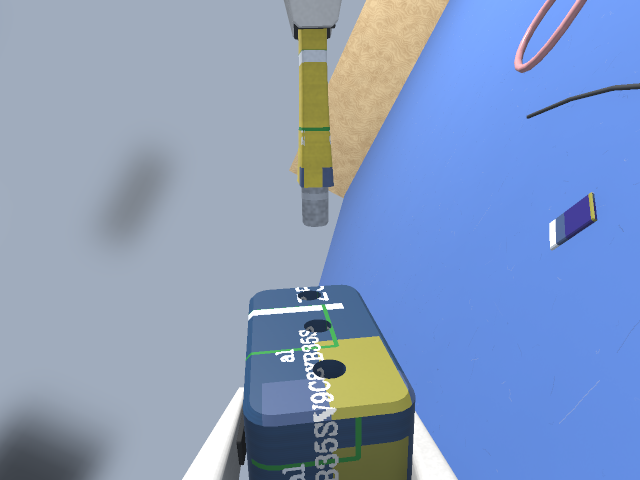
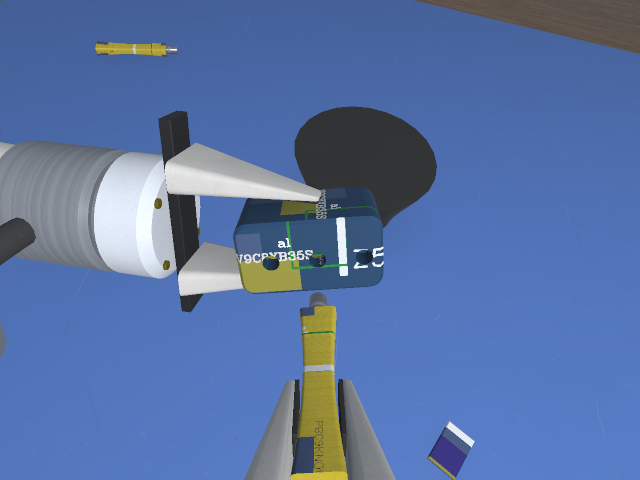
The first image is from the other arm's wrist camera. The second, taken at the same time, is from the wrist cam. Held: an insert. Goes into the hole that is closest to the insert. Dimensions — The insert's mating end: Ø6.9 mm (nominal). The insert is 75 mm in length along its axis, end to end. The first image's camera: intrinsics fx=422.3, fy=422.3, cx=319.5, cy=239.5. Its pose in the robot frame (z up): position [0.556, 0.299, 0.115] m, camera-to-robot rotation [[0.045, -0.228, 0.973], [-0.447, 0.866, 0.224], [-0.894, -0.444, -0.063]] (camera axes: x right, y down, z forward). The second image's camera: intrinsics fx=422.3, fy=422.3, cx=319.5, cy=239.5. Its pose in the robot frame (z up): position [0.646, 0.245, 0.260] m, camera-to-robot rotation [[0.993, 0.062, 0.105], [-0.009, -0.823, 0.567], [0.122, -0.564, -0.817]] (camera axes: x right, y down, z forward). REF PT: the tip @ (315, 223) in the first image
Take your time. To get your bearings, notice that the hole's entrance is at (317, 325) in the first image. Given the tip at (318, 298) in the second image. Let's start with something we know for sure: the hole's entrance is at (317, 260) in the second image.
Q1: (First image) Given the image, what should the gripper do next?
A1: It's lined up and straight, so slide it straight in.
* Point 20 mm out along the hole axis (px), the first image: (315, 258)
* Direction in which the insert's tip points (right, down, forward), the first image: [0.02, 0.96, 0.28]
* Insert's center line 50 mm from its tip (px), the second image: (318, 400)
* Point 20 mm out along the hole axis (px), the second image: (317, 284)
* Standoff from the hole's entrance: 0.0296 m
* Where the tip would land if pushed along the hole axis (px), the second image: (317, 260)
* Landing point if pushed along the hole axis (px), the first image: (318, 325)
